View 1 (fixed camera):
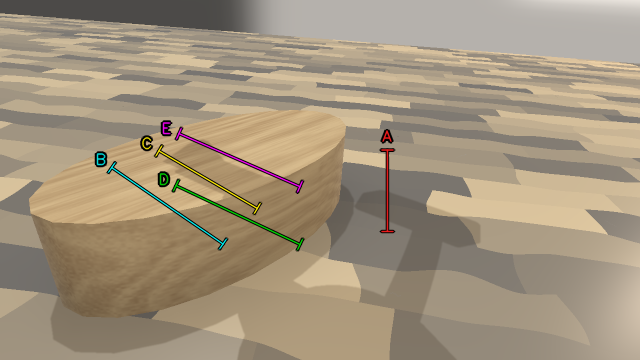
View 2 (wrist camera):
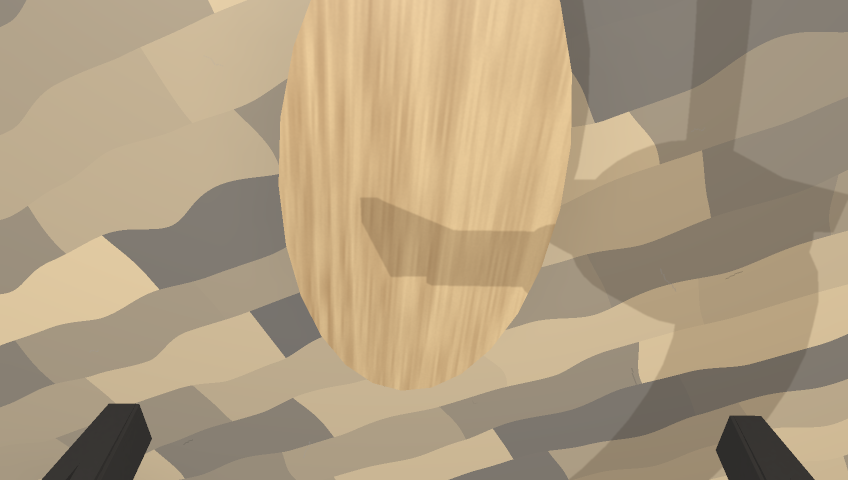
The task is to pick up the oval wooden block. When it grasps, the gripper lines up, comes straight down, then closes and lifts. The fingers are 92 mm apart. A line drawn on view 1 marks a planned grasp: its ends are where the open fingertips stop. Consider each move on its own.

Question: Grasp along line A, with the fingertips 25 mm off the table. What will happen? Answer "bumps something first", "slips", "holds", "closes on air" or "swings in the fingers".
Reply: closes on air

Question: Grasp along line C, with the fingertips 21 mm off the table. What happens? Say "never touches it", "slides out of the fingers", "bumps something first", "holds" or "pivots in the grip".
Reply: bumps something first
